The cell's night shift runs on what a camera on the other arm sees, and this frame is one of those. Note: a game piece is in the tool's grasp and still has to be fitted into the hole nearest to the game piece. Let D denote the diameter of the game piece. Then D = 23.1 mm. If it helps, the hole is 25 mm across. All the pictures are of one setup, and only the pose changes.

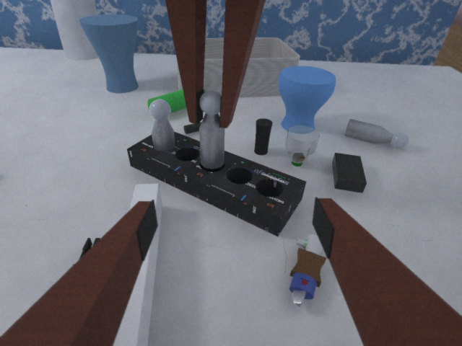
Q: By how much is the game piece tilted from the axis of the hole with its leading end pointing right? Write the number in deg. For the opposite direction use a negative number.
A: 0

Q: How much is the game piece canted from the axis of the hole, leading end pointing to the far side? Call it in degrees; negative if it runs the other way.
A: -1

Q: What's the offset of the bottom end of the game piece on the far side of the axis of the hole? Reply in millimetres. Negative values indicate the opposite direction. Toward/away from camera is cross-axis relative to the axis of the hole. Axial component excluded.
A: -0.5

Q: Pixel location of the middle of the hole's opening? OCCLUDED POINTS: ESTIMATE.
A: (212, 164)

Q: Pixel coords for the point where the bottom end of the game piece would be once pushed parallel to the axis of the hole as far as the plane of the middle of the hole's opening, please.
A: (212, 164)

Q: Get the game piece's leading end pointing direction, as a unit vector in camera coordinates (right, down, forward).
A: [-0.02, 0.80, 0.60]

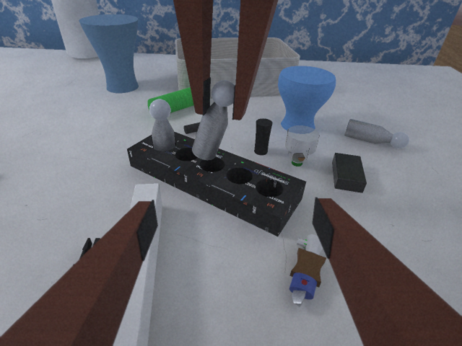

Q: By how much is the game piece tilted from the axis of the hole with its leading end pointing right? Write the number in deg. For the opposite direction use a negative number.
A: -16

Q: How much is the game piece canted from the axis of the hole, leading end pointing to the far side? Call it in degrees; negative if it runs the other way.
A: 5

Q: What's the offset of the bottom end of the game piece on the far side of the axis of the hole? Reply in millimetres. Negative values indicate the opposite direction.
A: -5.7

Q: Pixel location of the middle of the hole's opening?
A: (212, 164)

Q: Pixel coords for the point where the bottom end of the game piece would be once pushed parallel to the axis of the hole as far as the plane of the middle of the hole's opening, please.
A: (204, 168)

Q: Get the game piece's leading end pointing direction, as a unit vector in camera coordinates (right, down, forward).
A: [-0.31, 0.71, 0.63]

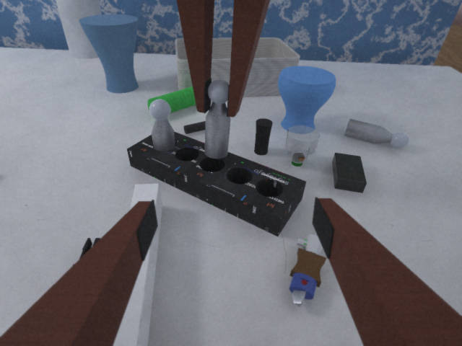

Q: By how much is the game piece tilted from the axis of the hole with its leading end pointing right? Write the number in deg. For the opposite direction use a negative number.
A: -3

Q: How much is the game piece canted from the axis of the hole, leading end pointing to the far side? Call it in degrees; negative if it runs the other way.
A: -3

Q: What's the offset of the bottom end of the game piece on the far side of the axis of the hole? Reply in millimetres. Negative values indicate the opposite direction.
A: 7.0

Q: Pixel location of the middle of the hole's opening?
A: (212, 164)

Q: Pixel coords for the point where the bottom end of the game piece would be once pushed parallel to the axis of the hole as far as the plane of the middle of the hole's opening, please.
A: (216, 160)

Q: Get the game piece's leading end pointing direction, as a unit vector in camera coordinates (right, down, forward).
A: [-0.07, 0.82, 0.57]

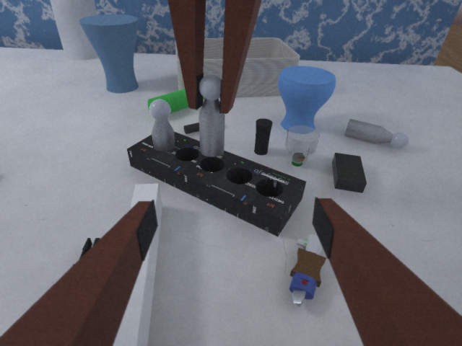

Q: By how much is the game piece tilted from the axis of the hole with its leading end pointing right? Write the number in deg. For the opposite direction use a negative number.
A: 0

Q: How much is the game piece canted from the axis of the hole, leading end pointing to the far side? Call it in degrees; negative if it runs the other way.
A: 0

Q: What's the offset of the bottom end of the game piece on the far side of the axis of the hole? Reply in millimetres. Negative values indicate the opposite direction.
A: 0.0

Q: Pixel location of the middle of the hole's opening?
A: (212, 164)

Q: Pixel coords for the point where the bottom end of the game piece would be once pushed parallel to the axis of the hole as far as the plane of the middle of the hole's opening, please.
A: (212, 164)

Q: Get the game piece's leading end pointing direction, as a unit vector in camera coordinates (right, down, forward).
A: [-0.03, 0.79, 0.61]

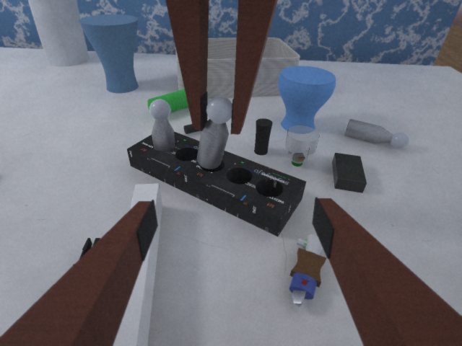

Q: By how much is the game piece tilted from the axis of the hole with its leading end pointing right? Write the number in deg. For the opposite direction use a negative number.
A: -8

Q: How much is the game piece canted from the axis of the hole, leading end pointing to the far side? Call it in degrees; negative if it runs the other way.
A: 17

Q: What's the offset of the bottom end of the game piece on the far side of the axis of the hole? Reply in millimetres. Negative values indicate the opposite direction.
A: -9.8

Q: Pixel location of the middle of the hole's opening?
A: (212, 164)

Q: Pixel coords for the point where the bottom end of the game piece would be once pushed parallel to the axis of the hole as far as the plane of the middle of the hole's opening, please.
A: (209, 170)

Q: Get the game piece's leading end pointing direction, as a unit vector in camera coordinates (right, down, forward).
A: [-0.18, 0.57, 0.80]
